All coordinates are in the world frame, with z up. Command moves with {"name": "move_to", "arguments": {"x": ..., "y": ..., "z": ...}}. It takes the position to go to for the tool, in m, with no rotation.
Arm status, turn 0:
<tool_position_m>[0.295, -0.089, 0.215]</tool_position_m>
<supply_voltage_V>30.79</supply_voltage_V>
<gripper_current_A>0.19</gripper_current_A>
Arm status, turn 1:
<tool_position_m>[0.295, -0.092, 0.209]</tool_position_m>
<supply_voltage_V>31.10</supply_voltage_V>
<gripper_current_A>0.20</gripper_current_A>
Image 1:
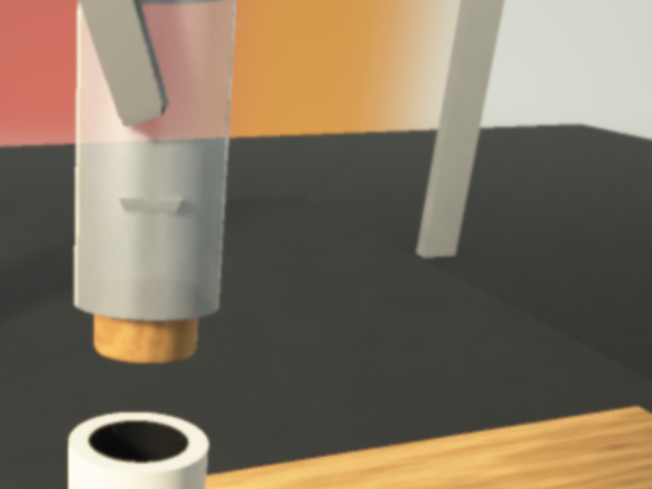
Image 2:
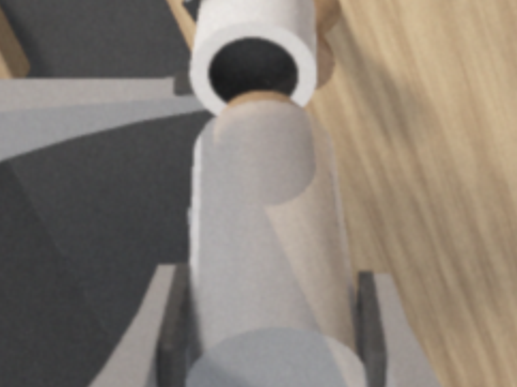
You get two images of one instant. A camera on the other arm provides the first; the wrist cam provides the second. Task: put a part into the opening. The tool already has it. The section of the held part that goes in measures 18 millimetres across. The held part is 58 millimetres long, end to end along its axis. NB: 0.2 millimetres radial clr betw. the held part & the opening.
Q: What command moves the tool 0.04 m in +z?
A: {"name": "move_to", "arguments": {"x": 0.295, "y": -0.092, "z": 0.249}}
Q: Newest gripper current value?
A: 0.20 A
